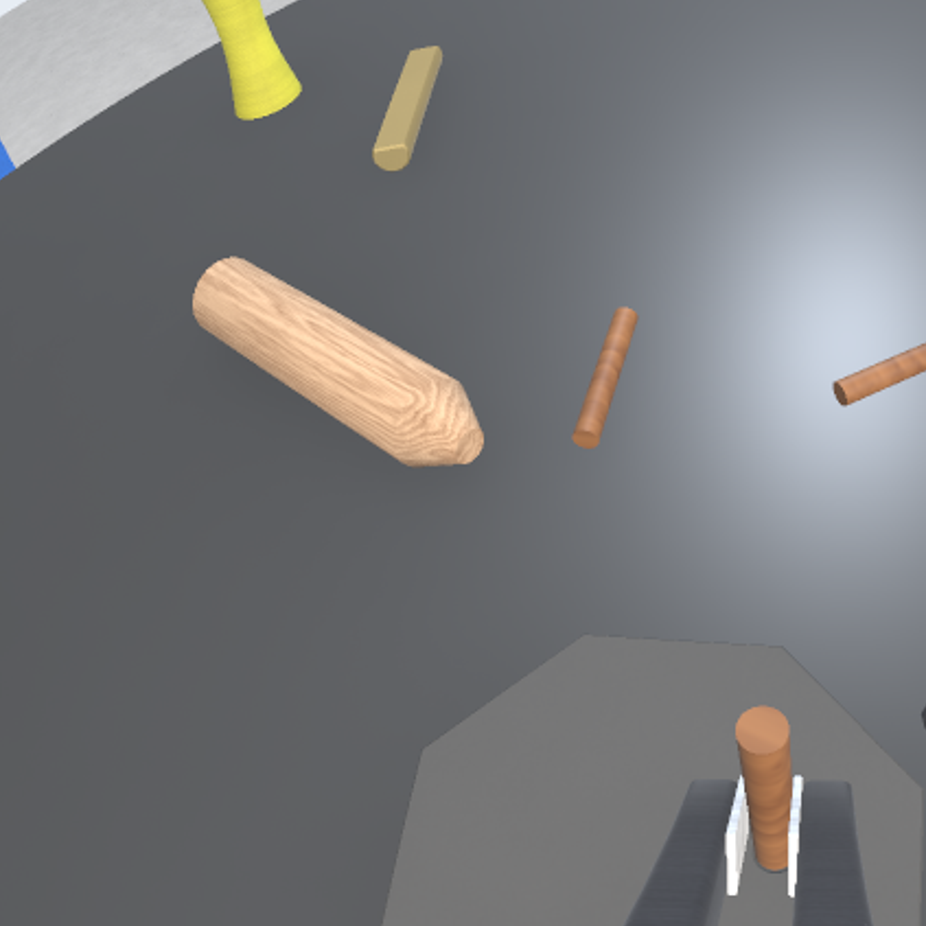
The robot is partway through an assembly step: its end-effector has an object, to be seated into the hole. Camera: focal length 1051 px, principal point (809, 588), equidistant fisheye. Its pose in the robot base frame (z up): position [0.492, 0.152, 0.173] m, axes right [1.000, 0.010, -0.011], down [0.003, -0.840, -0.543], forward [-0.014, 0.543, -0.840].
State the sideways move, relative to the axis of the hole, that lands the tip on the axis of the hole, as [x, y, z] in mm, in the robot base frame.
[0.0, 0.7, 0.0]
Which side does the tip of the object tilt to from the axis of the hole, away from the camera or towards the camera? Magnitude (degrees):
towards, 1 deg
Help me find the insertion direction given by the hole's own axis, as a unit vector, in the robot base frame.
[0.00, 0.00, -1.00]
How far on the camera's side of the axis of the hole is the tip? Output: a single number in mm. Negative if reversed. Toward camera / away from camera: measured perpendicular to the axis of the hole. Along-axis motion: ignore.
0.7
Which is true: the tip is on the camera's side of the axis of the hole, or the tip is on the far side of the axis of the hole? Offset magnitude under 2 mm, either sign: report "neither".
neither
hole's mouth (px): (775, 850)
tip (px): (775, 850)
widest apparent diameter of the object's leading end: 41 px
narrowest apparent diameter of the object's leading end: 38 px
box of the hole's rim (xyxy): [754, 830, 796, 870]
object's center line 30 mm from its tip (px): (766, 765)
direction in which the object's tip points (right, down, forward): [0.01, 0.56, 0.83]
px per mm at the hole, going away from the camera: 6.4
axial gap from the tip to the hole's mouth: 2.1 mm
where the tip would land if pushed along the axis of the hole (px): (775, 854)
